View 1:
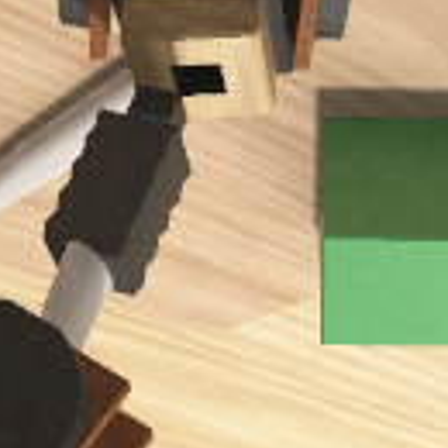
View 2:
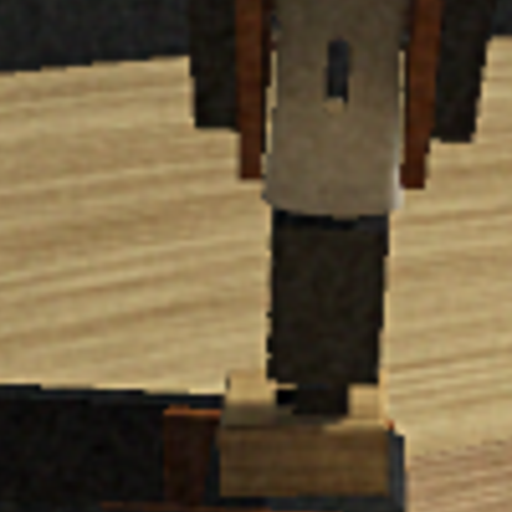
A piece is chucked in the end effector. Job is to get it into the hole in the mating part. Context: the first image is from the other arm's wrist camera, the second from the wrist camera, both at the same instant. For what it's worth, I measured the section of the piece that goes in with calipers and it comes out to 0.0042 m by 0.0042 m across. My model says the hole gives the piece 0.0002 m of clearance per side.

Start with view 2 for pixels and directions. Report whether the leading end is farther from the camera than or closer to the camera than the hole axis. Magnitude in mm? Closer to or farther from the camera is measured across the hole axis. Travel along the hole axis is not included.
3.4 mm closer

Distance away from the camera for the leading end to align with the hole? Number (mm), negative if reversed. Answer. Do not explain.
3.4

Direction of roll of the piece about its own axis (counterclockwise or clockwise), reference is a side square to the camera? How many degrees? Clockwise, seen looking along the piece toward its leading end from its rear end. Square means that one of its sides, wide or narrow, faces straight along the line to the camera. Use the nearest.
Hard to tell from this view: somewhere between 16.0° clockwise and 27.0° counterclockwise. I'd look again from closer, or from another side.

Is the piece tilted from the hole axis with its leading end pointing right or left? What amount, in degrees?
2.5° left

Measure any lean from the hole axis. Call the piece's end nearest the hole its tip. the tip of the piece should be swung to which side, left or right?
right

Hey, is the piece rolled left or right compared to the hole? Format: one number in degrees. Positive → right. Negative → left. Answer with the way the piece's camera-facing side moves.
-0.7

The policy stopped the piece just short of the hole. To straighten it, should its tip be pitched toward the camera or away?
Its tip should be pitched toward the camera.
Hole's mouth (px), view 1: [199, 80]
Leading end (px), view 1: [164, 100]
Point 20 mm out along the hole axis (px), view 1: [188, 262]
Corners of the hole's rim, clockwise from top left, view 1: [169, 66], [220, 63], [227, 93], [178, 96]
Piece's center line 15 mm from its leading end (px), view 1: [103, 235]
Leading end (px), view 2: [322, 398]
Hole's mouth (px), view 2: [304, 396]
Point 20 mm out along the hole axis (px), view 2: [300, 146]
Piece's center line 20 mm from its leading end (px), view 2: [332, 182]
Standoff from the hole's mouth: 1.1 mm
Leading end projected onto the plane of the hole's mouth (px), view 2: [322, 412]
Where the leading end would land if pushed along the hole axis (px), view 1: [165, 91]

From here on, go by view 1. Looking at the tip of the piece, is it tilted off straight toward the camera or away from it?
Toward

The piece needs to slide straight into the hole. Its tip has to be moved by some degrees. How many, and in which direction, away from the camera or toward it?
6.9 degrees, away from the camera.
